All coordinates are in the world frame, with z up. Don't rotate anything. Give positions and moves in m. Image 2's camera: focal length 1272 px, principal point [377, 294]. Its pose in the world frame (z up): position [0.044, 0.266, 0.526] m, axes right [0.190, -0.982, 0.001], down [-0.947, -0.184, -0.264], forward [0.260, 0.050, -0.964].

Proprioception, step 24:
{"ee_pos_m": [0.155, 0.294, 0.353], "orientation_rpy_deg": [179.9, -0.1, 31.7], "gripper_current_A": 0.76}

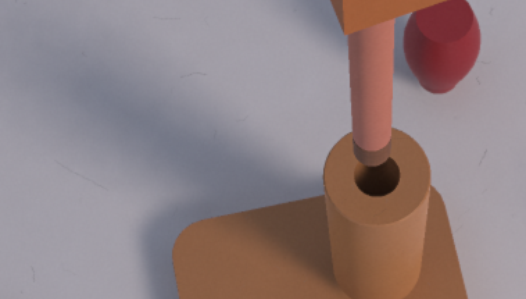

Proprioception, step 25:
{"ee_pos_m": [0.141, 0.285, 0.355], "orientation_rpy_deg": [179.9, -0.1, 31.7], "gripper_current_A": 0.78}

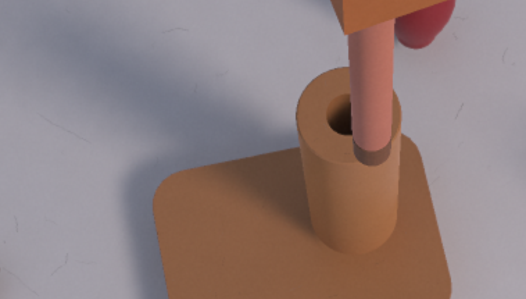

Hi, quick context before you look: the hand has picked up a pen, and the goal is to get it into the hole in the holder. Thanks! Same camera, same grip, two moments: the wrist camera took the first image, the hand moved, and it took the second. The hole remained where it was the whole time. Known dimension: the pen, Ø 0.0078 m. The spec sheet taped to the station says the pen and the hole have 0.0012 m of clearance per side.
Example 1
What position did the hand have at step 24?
[0.155, 0.294, 0.353]

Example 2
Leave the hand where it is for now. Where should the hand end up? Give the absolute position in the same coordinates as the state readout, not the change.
[0.141, 0.285, 0.355]
